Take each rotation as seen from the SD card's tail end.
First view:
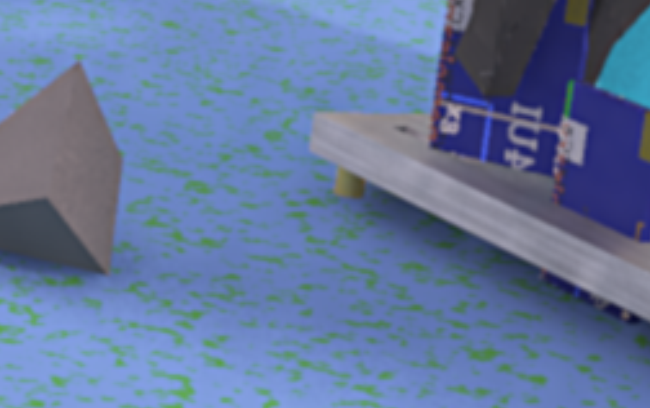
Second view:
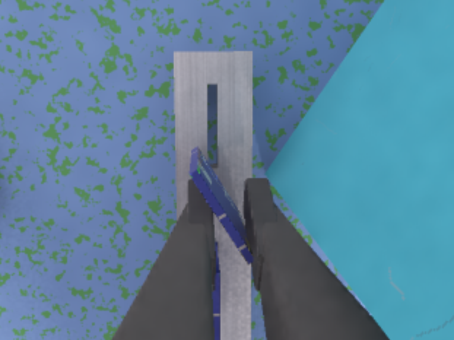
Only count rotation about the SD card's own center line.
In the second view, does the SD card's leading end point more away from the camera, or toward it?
away
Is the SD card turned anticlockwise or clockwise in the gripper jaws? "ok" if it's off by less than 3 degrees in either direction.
anticlockwise
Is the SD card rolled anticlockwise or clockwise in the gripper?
anticlockwise
